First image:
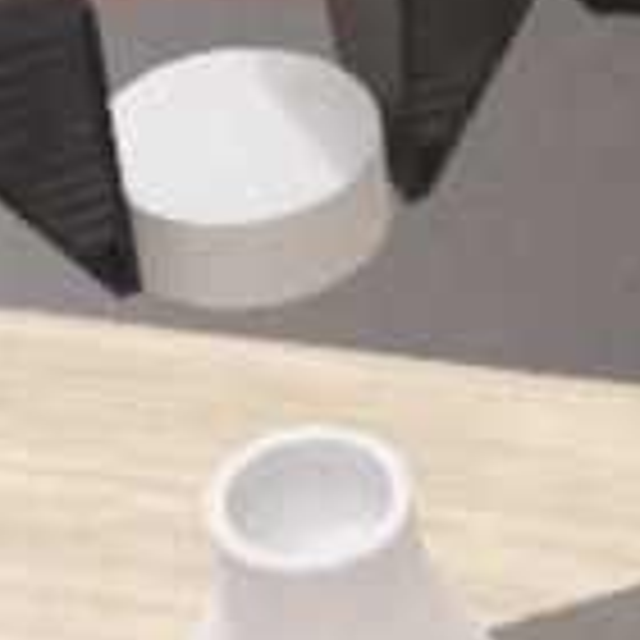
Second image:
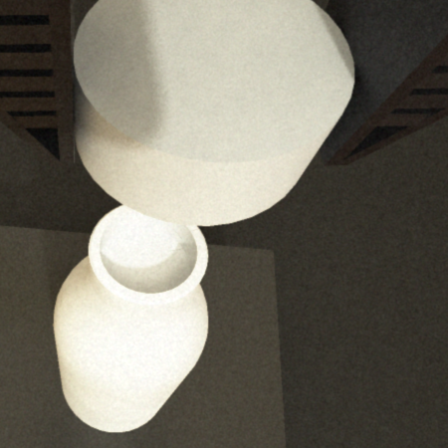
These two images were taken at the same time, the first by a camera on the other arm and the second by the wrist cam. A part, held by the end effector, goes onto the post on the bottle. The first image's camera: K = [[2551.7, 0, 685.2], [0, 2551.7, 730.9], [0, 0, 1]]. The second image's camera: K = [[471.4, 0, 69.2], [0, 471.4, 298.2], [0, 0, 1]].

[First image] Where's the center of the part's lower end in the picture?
(251, 219)

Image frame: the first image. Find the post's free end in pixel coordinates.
(308, 495)

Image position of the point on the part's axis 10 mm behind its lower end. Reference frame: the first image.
(239, 152)

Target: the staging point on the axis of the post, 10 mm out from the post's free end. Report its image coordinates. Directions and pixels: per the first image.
(299, 441)

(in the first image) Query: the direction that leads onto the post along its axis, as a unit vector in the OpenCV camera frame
[0.01, 0.65, 0.76]

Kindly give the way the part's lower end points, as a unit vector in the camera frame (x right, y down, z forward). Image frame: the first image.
[0.01, 0.65, 0.76]

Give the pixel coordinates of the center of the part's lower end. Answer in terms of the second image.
(189, 129)

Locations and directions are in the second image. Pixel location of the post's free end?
(148, 249)

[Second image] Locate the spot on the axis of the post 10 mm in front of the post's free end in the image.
(154, 226)

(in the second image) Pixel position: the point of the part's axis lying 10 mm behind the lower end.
(205, 72)

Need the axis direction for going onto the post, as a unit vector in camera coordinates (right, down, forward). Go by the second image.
[0.02, 0.40, 0.91]

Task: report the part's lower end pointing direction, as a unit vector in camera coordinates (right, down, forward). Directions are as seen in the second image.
[0.02, 0.40, 0.91]

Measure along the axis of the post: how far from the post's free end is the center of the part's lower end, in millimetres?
43 mm

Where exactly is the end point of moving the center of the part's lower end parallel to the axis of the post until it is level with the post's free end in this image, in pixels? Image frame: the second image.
(149, 265)

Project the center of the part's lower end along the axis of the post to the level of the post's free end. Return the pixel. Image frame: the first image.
(295, 475)

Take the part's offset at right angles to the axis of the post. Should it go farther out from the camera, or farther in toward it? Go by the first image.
Farther in toward the camera, 4 mm.

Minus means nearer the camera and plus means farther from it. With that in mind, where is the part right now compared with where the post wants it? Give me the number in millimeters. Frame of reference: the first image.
+4 mm

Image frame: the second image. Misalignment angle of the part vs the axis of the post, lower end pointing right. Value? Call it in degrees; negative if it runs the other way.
0.0
